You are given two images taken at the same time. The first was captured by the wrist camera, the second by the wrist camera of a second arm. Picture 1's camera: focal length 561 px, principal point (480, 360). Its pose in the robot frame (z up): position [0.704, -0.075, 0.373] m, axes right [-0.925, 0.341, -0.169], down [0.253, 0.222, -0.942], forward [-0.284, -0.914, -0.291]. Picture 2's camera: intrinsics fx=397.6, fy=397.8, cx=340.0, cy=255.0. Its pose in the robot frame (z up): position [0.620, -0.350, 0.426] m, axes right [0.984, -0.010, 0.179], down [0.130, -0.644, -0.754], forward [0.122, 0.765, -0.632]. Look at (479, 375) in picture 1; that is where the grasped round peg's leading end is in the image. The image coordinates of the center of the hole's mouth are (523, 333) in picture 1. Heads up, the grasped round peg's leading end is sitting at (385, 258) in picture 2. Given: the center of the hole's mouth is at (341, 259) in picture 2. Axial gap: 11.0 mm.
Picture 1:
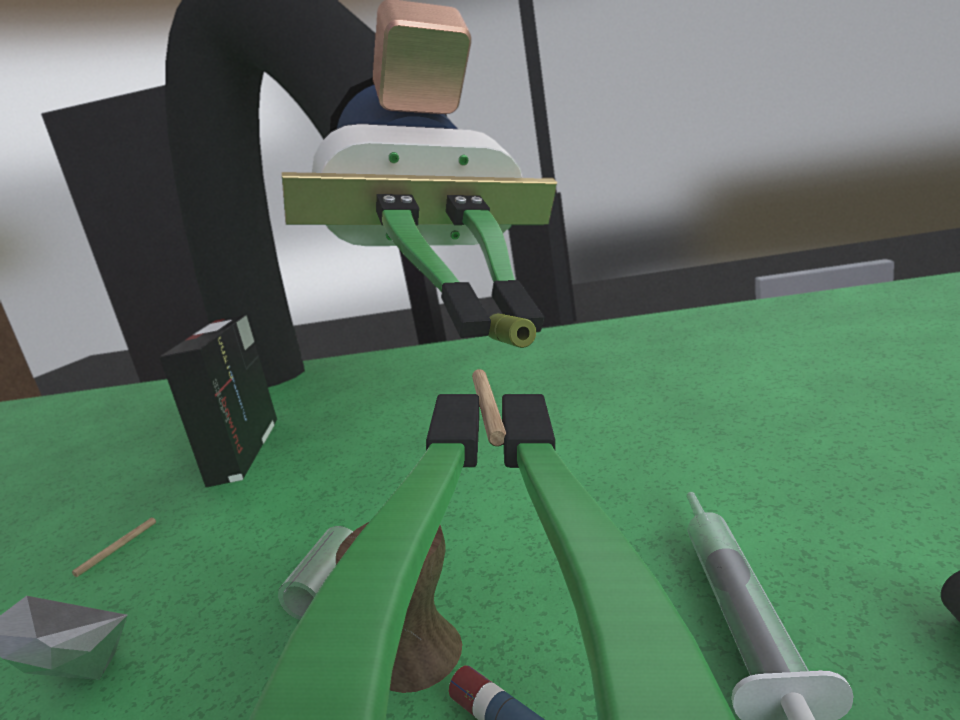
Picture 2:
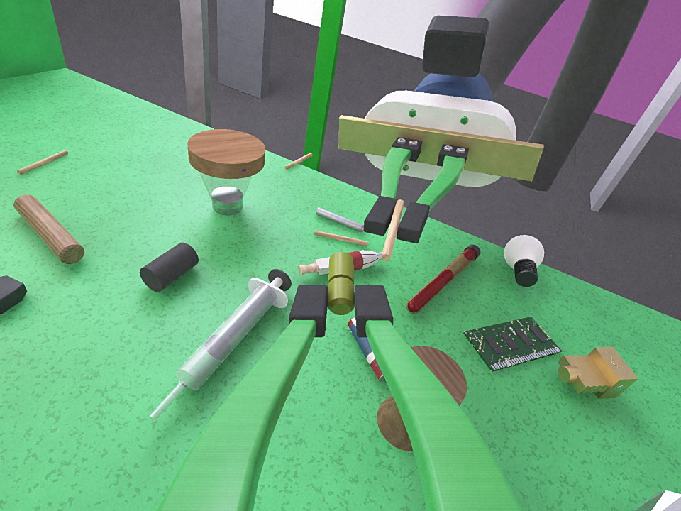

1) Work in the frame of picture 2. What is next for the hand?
Swing the grasped round peg's tail end 14° left and 7° closer to the camera, pivoting on its tip. Move the grasped round peg 17.9 mm left and 11.5 mm closer to the camera. Then guide it straight in.

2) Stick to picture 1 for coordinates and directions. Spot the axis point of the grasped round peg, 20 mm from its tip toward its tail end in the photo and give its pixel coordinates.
(485, 397)

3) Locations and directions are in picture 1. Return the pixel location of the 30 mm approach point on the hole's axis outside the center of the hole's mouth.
(568, 344)

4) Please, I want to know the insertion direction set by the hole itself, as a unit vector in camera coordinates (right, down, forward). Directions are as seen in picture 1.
[-0.33, -0.15, 0.93]

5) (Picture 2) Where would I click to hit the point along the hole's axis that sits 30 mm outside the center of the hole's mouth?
(341, 211)

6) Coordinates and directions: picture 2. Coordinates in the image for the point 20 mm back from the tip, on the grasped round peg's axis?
(392, 231)

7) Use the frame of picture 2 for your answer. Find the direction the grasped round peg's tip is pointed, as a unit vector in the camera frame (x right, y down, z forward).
[-0.25, 0.61, -0.75]

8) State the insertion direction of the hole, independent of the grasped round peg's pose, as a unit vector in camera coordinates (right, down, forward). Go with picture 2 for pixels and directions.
[0.00, 0.70, -0.71]

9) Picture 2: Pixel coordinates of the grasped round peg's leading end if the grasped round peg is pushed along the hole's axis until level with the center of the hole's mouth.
(387, 277)

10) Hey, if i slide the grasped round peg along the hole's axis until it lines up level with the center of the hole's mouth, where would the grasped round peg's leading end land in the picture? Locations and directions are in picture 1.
(467, 369)

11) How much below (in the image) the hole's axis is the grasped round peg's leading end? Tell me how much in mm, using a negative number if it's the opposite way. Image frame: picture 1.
16.6

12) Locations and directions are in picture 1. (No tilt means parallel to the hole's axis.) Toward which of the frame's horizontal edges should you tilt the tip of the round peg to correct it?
Toward the bottom edge
